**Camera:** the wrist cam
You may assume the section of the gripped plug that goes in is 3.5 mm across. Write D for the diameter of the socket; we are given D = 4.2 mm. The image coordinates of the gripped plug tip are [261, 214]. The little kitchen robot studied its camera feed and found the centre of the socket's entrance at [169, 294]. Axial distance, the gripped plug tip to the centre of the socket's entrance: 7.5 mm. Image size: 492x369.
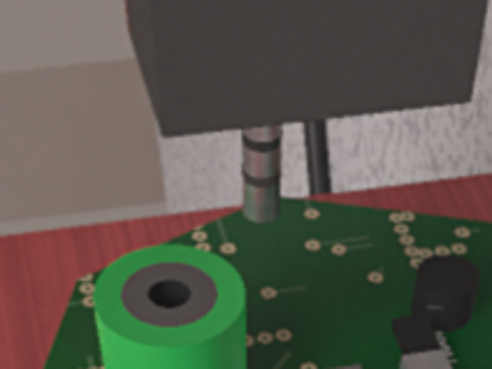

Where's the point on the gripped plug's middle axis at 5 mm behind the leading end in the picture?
[261, 167]
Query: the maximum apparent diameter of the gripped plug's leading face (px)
26 px
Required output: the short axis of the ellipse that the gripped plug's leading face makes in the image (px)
17 px
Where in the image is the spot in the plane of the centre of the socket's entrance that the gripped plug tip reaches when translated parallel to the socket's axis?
[261, 280]
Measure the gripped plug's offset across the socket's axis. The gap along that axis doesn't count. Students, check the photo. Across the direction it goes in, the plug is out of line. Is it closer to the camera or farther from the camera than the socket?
Farther
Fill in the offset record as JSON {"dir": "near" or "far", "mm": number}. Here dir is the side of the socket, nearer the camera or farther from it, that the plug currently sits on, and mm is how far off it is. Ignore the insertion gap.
{"dir": "far", "mm": 1.7}
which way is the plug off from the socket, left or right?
right
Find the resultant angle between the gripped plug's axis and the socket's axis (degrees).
2 deg
